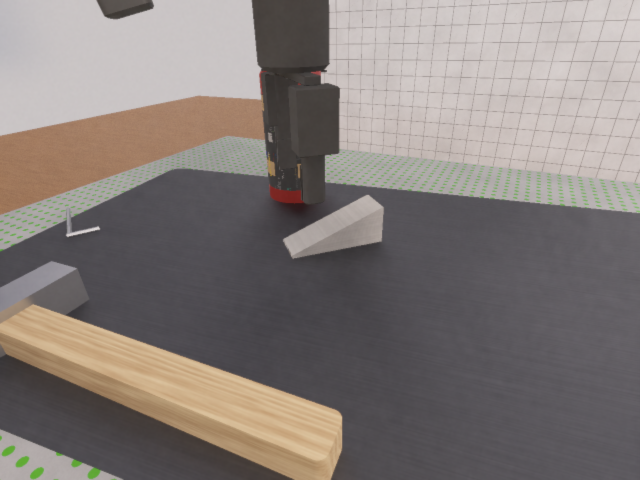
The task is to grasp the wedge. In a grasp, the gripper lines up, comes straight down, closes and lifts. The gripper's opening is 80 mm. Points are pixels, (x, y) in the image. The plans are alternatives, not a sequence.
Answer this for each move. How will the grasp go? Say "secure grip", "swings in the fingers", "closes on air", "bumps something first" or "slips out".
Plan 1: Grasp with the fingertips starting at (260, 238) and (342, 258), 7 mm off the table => slips out
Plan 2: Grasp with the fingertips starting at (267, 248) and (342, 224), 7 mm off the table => bumps something first
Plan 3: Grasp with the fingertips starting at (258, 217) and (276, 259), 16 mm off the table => closes on air
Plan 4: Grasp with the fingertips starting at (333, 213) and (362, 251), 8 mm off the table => secure grip
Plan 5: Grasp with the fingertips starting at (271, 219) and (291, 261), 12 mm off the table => closes on air
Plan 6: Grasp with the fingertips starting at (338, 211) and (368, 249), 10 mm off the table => secure grip
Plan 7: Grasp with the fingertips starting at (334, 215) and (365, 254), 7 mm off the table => secure grip
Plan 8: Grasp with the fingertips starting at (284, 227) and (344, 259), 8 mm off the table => slips out
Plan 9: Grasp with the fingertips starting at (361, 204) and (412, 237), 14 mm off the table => slips out
